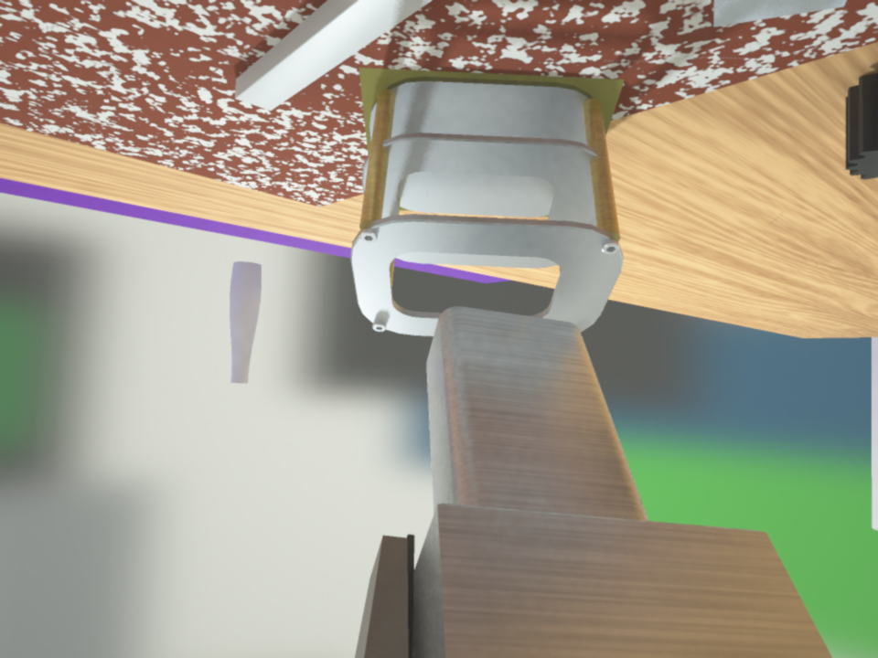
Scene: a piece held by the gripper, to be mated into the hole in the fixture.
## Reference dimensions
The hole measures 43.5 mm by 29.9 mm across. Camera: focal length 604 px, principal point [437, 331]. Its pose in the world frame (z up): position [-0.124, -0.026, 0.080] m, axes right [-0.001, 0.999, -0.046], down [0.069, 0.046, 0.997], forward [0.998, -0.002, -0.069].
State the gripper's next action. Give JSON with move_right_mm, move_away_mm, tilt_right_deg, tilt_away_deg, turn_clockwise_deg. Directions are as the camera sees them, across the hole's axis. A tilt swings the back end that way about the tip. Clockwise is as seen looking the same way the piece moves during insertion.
{"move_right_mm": -7.7, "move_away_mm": -11.9, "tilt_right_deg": -6, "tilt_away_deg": 20, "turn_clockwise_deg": -11}

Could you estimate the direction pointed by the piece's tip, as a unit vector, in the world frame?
[0.73, -0.08, -0.68]

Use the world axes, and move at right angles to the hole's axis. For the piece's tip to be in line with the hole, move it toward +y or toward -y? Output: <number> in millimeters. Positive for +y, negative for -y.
-8.8

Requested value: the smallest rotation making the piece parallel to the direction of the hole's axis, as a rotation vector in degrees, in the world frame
[4, 20, 2]

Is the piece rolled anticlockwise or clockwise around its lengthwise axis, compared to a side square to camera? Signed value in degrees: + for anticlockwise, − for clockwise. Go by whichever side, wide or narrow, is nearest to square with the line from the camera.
-24

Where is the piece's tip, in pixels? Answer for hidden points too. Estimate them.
[502, 350]

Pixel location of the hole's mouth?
[473, 290]

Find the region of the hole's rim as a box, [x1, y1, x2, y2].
[387, 250, 567, 323]

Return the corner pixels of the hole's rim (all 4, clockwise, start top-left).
[387, 250], [567, 258], [545, 323], [392, 316]

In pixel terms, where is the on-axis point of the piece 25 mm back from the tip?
[515, 419]

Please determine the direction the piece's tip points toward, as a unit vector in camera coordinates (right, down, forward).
[-0.05, -0.63, 0.77]

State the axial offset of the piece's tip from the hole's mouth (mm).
11.5 mm

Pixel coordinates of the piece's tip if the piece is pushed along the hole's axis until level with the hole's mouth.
[501, 314]
